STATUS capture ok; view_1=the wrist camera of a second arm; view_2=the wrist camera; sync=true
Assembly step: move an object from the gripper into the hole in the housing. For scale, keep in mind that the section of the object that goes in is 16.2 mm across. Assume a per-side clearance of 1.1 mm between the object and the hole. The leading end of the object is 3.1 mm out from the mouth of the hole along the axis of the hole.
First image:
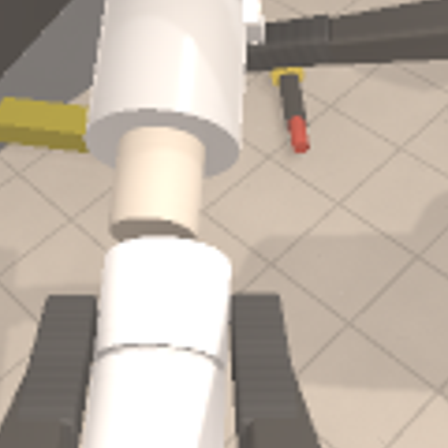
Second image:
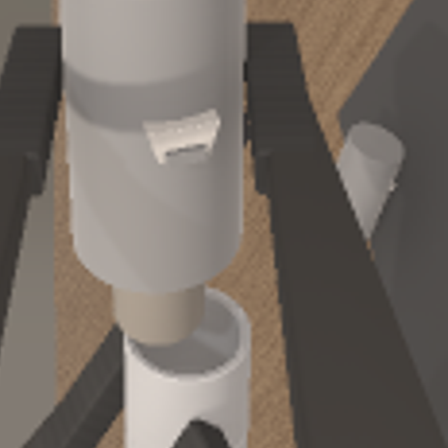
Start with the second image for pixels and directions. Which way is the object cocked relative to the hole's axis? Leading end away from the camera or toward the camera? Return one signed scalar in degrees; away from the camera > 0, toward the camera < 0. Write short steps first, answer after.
If it were straight, the object would be seen about 47° from end-on
It's seen about 46° from end-on
Its rear end leans 47 - 46 = 1° toward the camera, so its leading end points away from the camera
So: 1
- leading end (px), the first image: [152, 235]
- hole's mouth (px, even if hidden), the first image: [168, 261]
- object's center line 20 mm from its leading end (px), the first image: [163, 134]
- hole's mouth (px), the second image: [188, 329]
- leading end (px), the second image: [159, 309]
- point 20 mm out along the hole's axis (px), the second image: [189, 233]
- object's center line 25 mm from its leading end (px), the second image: [156, 191]
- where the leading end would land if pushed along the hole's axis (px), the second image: [159, 324]
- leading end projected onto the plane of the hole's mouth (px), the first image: [151, 251]
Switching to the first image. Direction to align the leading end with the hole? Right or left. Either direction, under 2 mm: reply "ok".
right
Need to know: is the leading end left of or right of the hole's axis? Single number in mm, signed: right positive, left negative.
-3.1
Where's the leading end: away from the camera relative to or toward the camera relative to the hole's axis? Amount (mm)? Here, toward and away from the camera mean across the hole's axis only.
4.1 mm toward
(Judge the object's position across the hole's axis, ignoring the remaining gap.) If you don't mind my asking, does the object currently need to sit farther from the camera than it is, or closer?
farther
